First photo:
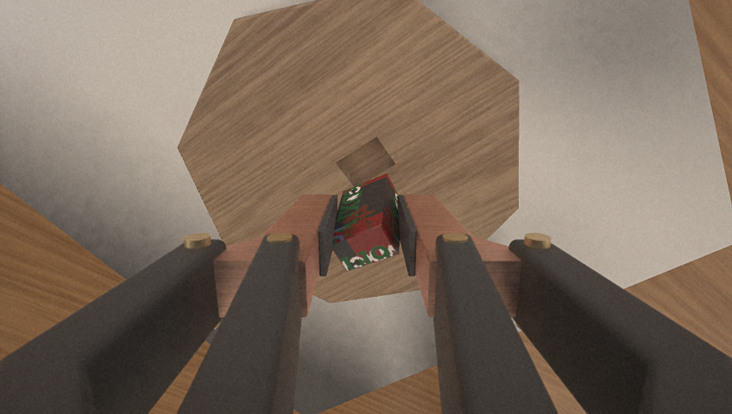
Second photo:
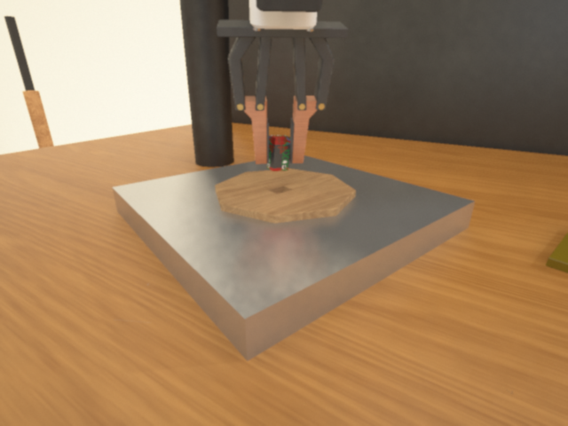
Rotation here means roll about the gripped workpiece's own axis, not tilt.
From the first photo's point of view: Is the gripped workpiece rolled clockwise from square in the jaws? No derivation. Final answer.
No
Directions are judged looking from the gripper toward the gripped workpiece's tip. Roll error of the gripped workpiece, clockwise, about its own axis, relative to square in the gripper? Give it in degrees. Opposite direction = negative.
-27.1
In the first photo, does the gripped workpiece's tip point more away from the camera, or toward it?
Away
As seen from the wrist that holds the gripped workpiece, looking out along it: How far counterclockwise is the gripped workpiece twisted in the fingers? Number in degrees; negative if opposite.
27.1
